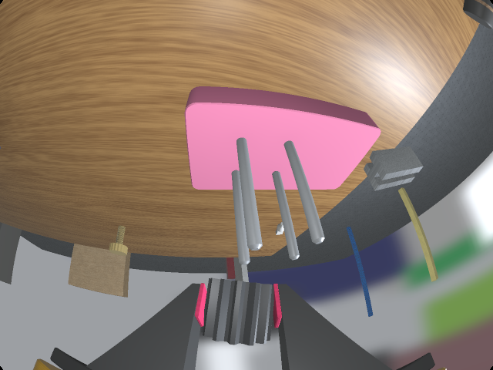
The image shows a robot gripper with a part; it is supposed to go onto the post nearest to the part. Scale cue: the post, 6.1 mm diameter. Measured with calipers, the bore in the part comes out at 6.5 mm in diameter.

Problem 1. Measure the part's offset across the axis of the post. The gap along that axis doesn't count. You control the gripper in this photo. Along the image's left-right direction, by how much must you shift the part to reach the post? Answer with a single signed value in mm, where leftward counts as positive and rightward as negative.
-6.7 mm

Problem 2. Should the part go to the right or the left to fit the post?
It should go to the right.

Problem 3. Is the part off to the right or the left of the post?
It's off to the left.

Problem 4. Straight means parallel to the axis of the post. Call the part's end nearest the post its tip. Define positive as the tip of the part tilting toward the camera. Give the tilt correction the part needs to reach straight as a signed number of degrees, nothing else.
-2

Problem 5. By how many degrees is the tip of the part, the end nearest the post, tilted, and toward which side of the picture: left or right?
12° to the right

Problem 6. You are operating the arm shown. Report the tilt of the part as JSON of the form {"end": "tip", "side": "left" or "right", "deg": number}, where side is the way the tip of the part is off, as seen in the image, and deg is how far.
{"end": "tip", "side": "right", "deg": 12}

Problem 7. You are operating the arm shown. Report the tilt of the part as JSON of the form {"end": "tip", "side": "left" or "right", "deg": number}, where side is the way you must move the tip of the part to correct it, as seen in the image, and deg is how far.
{"end": "tip", "side": "left", "deg": 12}
